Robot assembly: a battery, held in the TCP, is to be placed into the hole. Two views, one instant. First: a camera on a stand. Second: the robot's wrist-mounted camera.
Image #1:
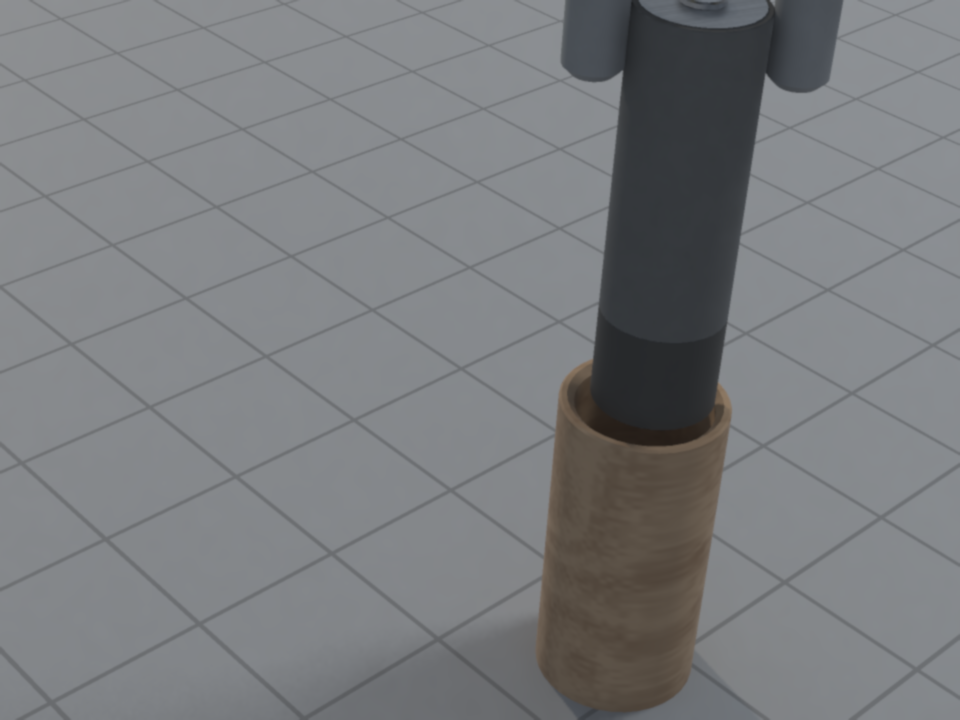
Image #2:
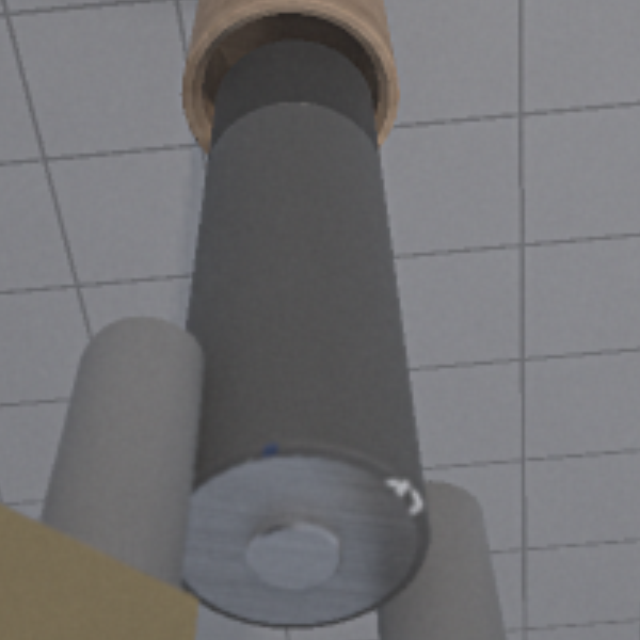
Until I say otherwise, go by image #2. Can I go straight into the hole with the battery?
Yes. It's lined up and straight, so slide it straight in.
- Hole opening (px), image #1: (645, 399)
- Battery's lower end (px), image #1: (652, 394)
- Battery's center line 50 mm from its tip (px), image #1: (687, 125)
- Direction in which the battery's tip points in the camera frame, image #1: [-0.05, 0.83, 0.56]
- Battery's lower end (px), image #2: (294, 110)
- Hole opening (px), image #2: (290, 99)
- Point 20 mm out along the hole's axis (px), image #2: (290, 178)
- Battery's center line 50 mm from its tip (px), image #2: (294, 367)
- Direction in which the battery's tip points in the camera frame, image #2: [-0.02, -0.49, 0.87]
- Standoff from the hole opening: 1 mm
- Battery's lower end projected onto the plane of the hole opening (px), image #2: (294, 105)
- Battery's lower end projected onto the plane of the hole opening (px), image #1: (651, 401)
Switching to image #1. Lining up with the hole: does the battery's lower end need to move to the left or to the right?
Left
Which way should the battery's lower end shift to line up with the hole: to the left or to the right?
Left
